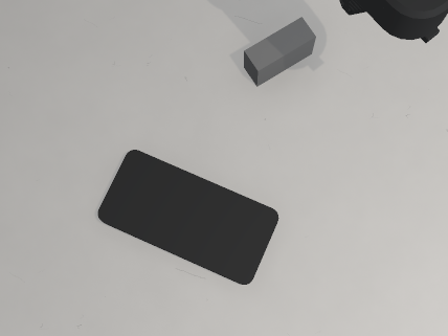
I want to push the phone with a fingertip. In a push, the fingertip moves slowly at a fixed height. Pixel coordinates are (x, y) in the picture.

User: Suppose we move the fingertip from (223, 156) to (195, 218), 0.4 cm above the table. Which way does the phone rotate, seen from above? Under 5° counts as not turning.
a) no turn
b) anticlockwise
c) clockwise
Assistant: c
